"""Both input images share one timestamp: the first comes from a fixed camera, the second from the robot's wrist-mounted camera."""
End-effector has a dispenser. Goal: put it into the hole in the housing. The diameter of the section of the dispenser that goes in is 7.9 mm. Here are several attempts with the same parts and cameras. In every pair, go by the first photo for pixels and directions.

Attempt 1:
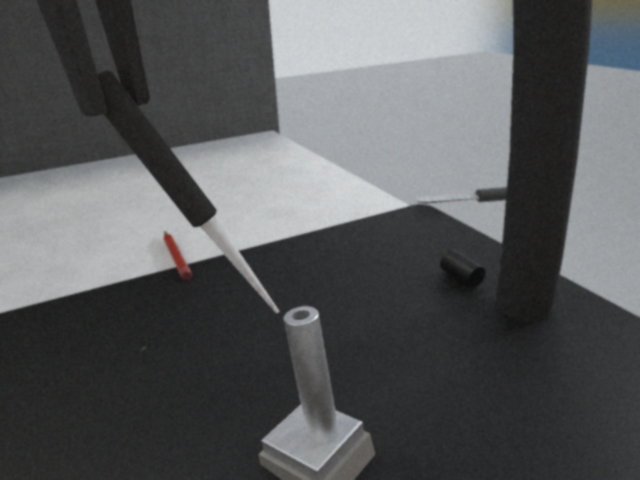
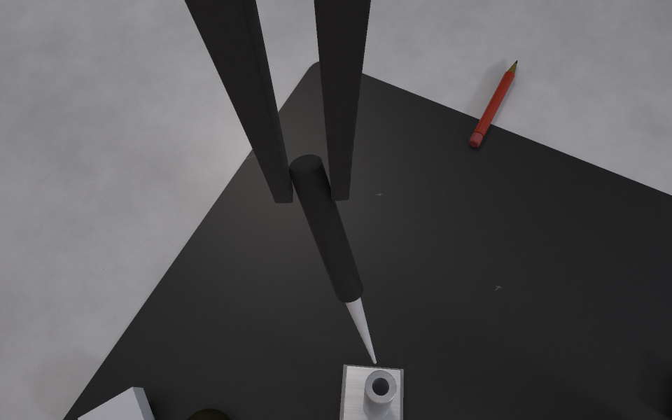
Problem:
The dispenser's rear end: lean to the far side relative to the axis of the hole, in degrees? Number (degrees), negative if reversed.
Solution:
5

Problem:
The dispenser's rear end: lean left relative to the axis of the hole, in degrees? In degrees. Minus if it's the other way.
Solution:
24
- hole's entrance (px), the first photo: (300, 315)
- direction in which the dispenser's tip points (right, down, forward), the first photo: [0.55, 0.78, 0.30]

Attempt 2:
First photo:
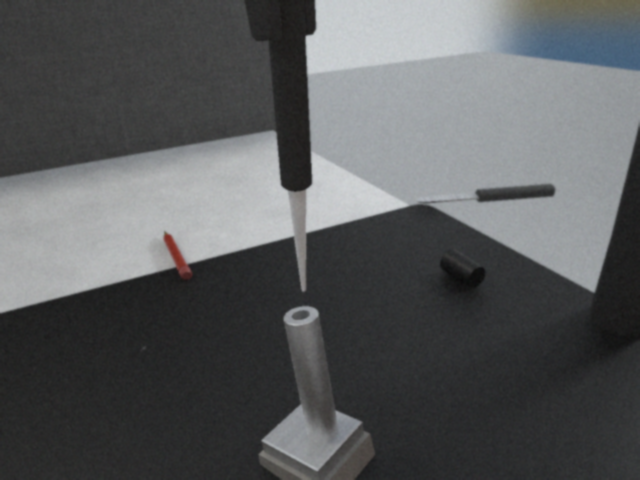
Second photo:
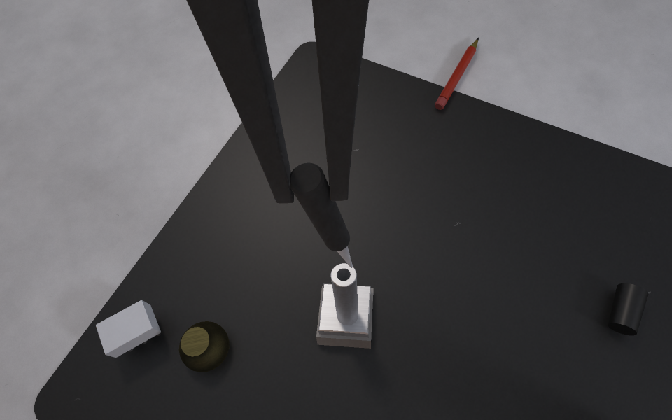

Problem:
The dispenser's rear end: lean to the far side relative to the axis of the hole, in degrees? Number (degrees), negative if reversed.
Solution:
-13

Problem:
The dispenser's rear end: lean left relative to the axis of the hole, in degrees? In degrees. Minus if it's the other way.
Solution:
-5
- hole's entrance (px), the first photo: (300, 315)
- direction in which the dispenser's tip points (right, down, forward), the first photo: [0.03, 0.83, 0.56]

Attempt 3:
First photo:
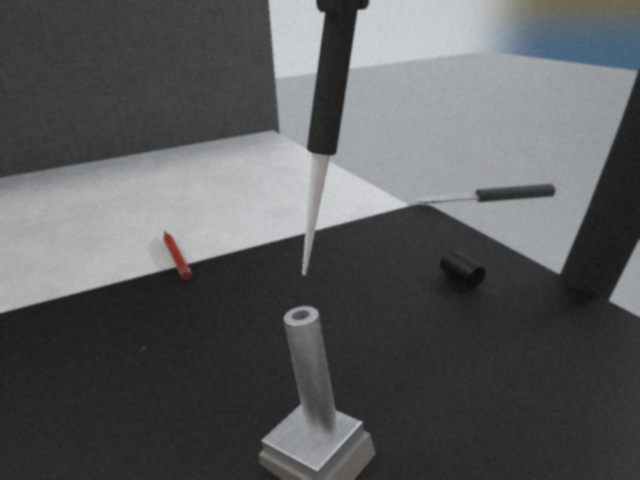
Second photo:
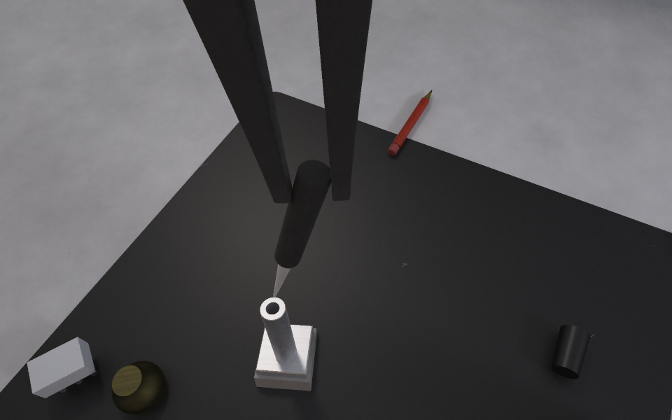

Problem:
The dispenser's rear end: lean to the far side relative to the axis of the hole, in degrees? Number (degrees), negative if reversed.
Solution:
6

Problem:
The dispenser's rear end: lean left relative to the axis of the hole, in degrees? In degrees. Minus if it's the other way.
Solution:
-17
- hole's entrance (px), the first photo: (300, 315)
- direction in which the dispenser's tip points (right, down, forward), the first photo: [-0.14, 0.96, 0.25]

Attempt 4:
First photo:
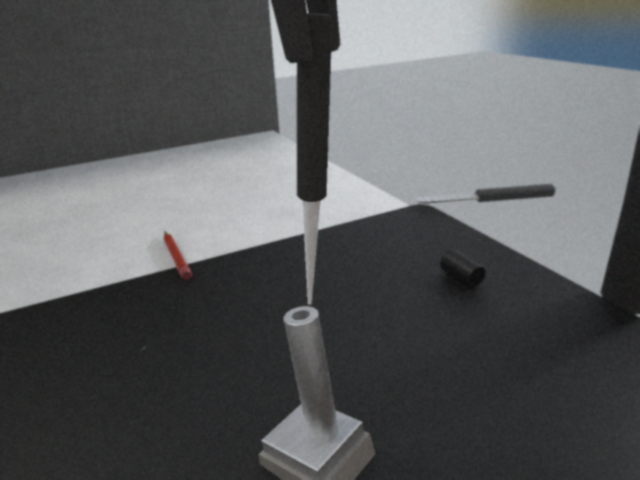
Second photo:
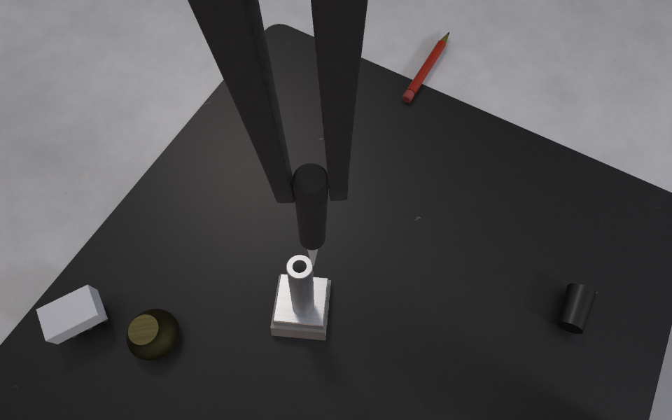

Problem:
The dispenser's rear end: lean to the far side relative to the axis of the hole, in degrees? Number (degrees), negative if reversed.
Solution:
-7

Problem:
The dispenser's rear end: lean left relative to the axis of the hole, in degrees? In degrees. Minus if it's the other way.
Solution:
-9
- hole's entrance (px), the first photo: (300, 315)
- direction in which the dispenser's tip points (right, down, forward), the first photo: [-0.03, 0.88, 0.47]

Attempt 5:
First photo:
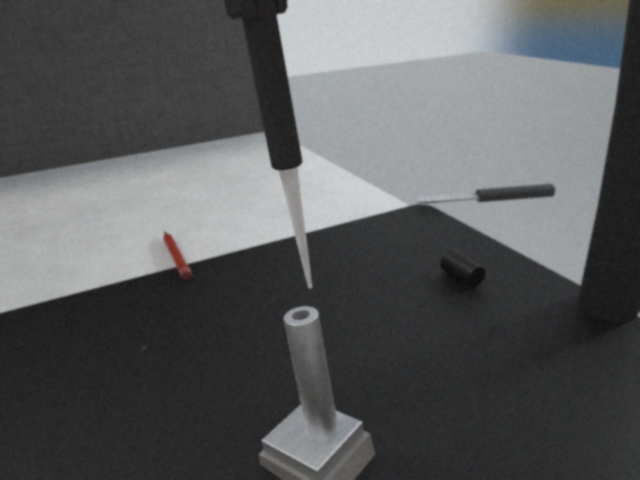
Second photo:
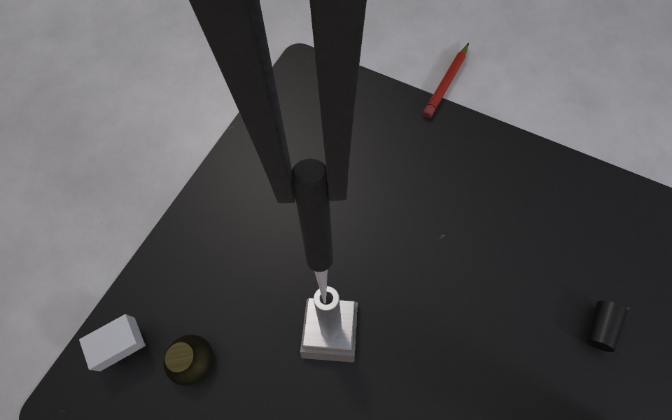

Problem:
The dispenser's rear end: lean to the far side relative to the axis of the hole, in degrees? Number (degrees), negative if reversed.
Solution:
2

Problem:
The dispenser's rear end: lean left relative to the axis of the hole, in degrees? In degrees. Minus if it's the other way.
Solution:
1
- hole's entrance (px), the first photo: (300, 315)
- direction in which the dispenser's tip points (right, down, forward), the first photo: [0.16, 0.92, 0.35]
